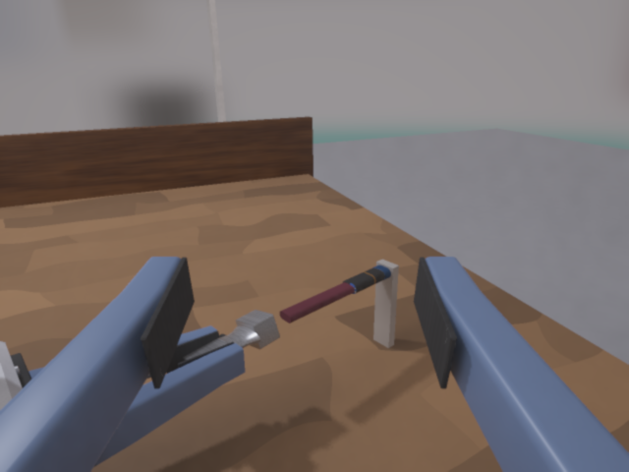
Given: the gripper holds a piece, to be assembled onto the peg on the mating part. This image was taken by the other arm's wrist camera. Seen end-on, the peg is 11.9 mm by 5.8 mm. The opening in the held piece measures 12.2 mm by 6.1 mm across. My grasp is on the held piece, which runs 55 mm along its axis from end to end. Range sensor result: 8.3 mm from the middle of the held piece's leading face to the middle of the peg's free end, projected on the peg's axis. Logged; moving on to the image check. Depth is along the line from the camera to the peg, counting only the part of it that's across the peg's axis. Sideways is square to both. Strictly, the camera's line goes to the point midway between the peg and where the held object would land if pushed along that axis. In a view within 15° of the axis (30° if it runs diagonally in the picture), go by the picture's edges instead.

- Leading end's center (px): [267, 323]
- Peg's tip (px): [285, 317]
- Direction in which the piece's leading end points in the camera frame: [0.74, -0.34, 0.58]
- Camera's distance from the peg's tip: 27.9 cm
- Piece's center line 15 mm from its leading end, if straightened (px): [247, 332]
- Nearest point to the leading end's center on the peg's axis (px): [274, 322]
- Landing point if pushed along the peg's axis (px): [278, 318]
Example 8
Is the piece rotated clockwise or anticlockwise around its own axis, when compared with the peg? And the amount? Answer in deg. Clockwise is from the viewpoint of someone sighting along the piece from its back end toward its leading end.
16° anticlockwise
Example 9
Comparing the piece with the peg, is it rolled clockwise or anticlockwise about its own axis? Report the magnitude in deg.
16° anticlockwise
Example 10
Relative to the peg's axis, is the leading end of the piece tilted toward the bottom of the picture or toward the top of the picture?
Up
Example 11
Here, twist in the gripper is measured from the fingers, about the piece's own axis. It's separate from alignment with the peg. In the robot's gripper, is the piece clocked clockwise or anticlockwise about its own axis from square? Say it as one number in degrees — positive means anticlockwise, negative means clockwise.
+12
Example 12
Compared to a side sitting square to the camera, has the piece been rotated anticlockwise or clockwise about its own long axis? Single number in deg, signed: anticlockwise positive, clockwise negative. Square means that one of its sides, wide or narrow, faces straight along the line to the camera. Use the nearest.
-23
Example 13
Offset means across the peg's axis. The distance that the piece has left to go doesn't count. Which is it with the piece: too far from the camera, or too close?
Too far from the camera, 9 mm.
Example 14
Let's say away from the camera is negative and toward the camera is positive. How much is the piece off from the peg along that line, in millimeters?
-9 mm
